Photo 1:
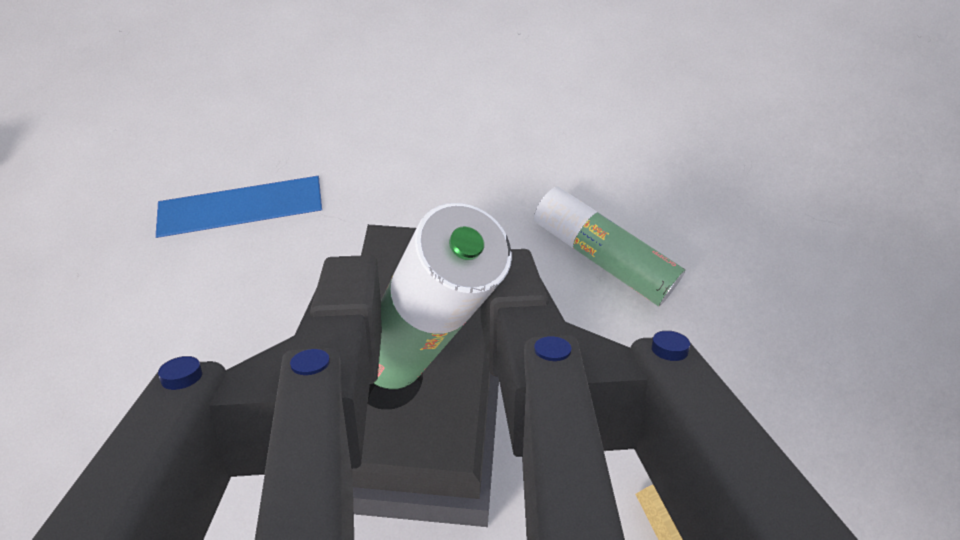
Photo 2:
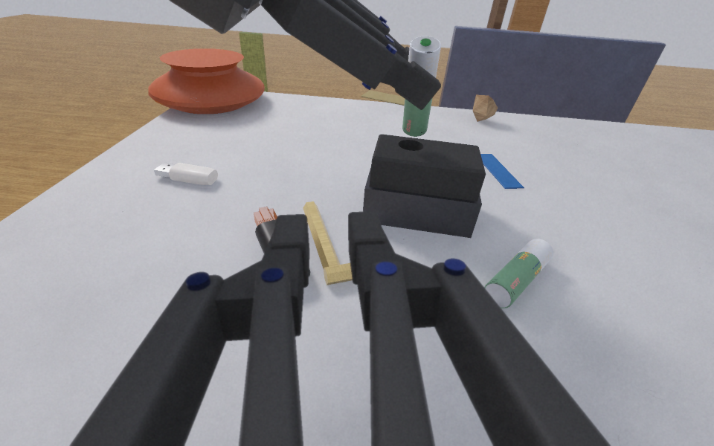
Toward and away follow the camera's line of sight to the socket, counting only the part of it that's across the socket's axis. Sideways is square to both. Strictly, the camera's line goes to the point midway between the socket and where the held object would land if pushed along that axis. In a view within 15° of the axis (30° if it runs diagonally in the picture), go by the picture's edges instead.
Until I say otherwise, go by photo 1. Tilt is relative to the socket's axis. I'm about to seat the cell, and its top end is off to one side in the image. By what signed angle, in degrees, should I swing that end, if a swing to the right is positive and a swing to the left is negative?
-16°

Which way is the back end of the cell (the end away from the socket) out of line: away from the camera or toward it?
Toward it

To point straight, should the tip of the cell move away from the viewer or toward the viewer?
toward

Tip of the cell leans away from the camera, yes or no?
Yes

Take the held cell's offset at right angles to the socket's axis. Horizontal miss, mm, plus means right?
1.9 mm
